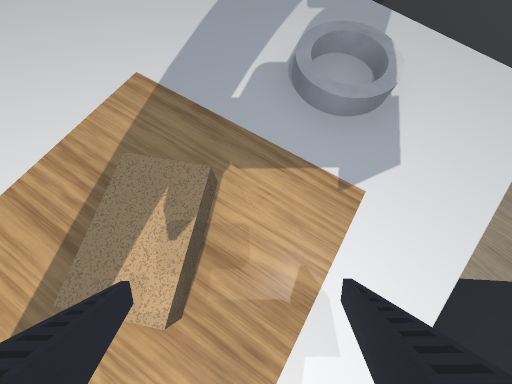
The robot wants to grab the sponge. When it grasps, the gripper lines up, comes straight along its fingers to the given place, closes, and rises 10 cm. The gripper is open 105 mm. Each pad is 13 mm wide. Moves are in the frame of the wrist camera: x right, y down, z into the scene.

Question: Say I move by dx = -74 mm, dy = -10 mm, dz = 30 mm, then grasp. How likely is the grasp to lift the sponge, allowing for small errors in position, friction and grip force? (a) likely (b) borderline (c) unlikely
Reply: b

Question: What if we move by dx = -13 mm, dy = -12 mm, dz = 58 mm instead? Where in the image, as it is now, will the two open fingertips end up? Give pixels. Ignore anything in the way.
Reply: (160, 241) and (294, 239)

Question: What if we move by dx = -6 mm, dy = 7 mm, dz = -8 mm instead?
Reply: (106, 316) and (335, 313)

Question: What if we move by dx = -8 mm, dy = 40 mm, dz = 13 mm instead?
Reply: (131, 353) and (318, 351)

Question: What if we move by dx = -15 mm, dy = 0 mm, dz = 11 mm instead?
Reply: (117, 282) and (306, 280)

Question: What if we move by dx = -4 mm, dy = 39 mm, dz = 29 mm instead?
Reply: (151, 331) and (315, 329)

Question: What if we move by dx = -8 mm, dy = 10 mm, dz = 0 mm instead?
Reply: (115, 311) and (326, 309)

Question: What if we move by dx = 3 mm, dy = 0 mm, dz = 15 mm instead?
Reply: (152, 279) and (336, 277)
